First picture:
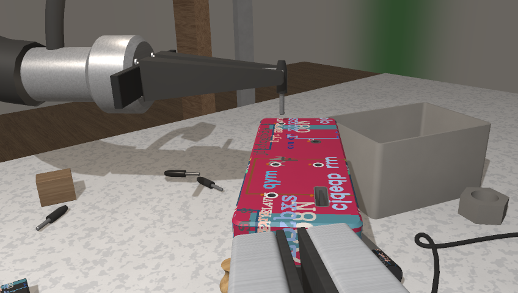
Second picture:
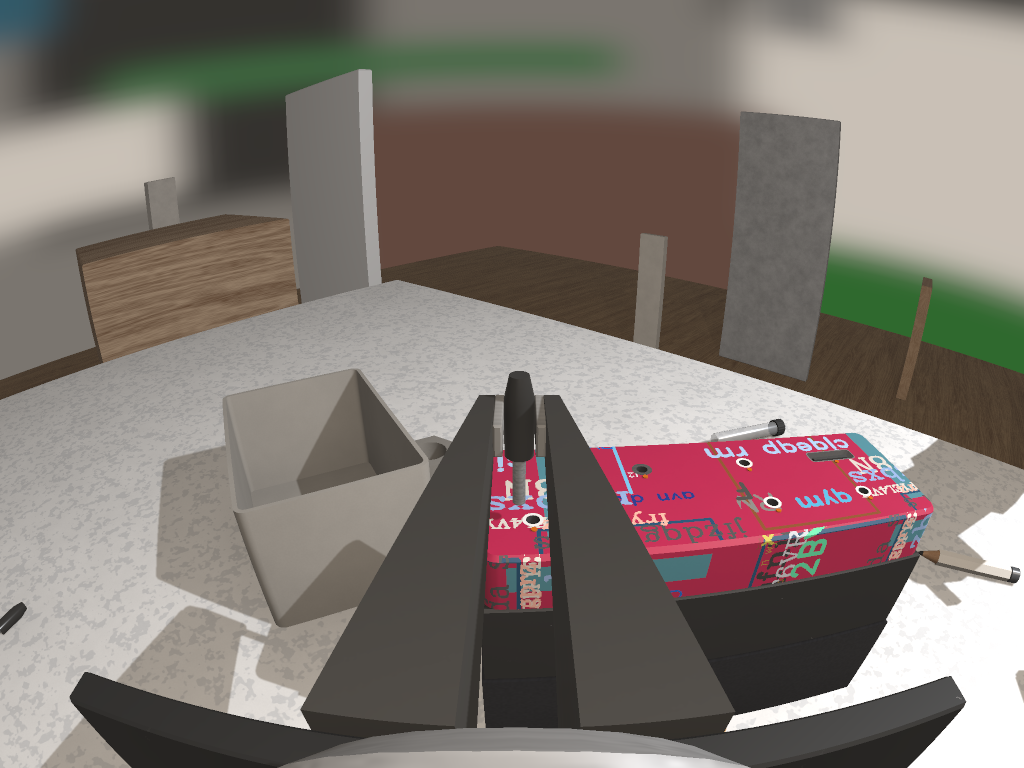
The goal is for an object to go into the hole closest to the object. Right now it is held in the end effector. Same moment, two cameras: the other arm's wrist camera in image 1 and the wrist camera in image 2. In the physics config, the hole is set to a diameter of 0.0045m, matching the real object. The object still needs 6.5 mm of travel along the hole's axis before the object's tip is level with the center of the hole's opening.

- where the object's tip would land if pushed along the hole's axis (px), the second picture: (518,519)
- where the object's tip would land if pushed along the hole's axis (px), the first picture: (282,122)
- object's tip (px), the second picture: (519,503)
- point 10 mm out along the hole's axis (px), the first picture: (281,111)
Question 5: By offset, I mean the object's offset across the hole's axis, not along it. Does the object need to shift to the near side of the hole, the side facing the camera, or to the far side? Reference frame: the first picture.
near
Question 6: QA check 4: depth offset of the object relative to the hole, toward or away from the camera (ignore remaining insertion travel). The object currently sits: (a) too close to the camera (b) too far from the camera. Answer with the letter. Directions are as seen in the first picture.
b
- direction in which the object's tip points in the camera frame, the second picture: [0.00, 0.91, 0.41]
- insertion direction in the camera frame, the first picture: [0.03, 0.93, 0.35]
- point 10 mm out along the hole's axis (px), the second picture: (533,494)
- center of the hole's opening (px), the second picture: (533,519)
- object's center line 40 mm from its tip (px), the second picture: (519,386)
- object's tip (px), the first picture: (282,114)
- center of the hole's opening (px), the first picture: (281,123)
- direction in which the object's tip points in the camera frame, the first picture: [0.03, 0.93, 0.35]
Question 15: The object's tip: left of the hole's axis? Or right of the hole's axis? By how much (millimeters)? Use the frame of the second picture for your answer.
left, 4 mm
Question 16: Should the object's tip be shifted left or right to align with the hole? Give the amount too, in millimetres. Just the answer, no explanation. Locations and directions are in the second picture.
right, 4 mm
